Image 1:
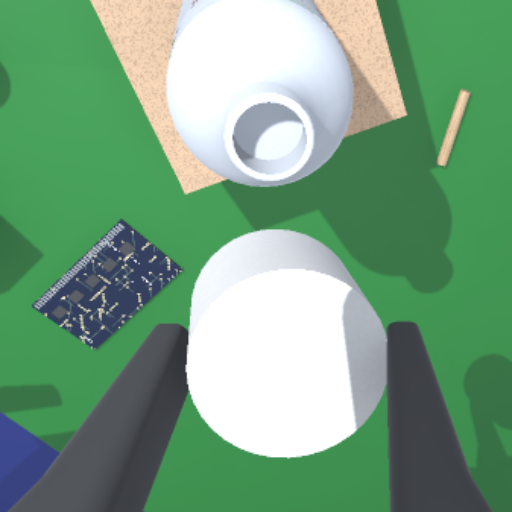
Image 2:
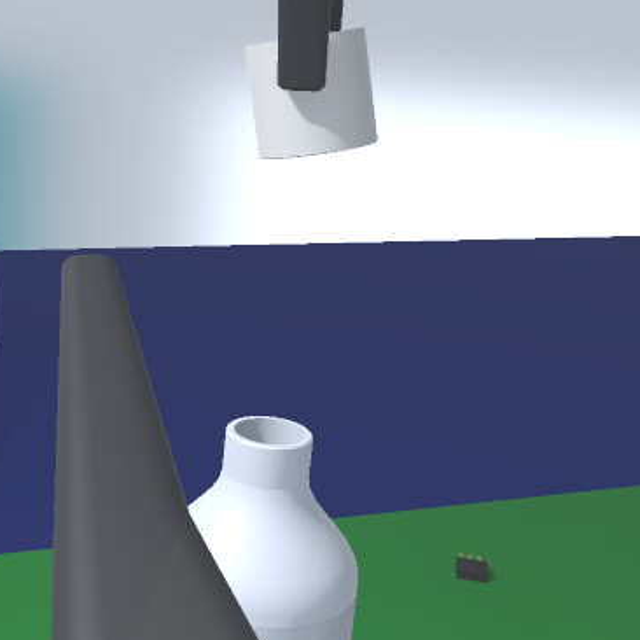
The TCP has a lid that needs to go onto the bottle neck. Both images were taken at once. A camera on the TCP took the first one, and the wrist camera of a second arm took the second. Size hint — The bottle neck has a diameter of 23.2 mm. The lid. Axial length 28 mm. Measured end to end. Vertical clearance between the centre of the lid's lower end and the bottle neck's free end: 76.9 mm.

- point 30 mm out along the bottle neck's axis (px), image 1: (278,182)
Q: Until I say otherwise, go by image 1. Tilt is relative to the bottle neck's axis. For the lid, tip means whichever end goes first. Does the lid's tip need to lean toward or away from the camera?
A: It needs to lean toward the camera.
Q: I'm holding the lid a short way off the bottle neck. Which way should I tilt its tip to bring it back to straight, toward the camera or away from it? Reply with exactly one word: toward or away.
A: toward
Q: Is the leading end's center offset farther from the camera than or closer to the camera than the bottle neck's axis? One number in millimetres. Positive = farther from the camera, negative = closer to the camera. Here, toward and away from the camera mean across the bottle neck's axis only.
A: +4.9
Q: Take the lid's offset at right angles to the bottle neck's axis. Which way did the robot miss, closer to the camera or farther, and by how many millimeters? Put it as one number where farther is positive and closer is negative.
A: +4.9 mm
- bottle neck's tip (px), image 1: (270,139)
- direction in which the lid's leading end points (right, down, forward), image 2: [0.15, 0.97, 0.18]
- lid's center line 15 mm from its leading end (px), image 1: (283,338)
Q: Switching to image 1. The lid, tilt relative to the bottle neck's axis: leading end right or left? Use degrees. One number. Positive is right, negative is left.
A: -3
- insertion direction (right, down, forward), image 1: [-0.18, -0.55, 0.81]
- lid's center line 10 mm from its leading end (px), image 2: (312,109)
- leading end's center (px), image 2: (317,149)
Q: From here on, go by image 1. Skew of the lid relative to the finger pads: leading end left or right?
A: left
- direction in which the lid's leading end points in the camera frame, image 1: [-0.21, -0.35, 0.91]
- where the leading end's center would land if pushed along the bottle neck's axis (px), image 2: (286,439)
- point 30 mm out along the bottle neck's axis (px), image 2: (280,324)
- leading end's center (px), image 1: (275,310)
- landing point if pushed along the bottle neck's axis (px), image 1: (256,159)
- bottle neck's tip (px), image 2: (269,431)
